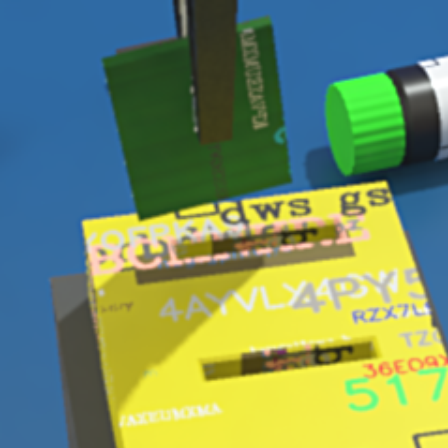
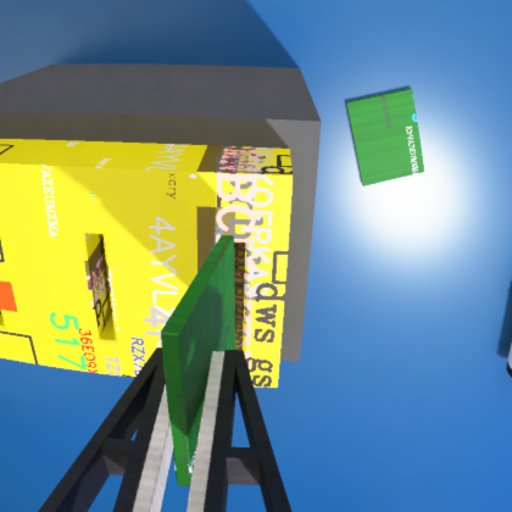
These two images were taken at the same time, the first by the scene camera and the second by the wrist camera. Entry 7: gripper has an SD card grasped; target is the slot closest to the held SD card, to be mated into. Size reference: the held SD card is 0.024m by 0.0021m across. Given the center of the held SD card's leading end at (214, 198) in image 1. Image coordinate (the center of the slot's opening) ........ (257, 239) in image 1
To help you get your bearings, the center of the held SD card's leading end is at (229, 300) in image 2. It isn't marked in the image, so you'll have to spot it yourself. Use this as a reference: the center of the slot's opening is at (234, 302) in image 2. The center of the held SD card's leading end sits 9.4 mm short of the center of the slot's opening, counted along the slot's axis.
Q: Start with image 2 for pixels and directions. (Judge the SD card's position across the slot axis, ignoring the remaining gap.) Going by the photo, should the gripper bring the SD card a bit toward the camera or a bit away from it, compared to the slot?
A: A bit away from the camera, 6.6 mm.

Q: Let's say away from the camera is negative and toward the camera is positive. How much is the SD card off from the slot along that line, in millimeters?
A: +6.6 mm

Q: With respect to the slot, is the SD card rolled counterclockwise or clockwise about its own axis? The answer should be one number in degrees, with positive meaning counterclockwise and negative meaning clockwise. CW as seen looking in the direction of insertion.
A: +2.4

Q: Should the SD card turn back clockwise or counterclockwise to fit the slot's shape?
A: clockwise

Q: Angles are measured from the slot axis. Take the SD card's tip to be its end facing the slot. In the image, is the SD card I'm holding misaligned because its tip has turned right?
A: Yes

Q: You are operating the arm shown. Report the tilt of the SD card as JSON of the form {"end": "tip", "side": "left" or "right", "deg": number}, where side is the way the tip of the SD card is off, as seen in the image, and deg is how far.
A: {"end": "tip", "side": "right", "deg": 7.4}

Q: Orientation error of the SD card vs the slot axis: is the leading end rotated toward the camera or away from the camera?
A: away

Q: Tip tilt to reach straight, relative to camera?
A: 6.4° toward the camera.
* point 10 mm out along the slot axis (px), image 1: (257, 188)
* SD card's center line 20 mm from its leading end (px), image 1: (197, 103)
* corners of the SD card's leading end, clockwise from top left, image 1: (136, 213), (289, 174), (292, 183), (138, 223)
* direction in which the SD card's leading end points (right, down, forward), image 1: [0.15, 0.52, 0.84]
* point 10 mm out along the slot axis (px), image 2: (230, 333)
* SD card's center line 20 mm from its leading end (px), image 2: (201, 365)
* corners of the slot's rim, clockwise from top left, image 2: (224, 243), (245, 244), (242, 353), (224, 352)
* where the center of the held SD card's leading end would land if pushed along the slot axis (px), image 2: (232, 272)
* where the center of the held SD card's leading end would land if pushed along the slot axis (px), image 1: (215, 246)

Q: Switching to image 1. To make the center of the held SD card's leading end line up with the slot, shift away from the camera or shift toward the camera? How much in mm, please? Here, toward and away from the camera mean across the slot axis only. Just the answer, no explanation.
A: 1.4 mm away
